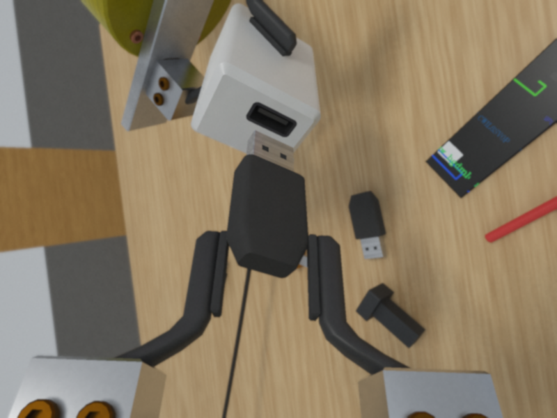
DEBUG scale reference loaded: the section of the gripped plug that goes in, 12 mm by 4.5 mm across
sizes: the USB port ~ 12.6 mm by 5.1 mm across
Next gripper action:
It's lined up and straight, so push it straight in.
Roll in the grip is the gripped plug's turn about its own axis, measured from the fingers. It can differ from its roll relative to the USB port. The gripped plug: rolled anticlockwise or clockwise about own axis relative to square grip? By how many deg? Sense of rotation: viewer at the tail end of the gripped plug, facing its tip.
clockwise, 27°
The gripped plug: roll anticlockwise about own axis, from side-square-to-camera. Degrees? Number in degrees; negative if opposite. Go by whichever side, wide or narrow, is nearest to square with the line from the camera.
-28
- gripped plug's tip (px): [270, 144]
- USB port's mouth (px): [271, 120]
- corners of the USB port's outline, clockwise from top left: [256, 104], [294, 123], [285, 135], [248, 117]
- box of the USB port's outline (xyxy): [248, 104, 294, 135]
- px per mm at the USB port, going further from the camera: 2.9
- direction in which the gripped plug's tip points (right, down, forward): [0.01, -0.76, 0.64]
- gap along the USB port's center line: 10.9 mm
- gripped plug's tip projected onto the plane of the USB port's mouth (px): [271, 120]
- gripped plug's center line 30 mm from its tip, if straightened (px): [267, 233]
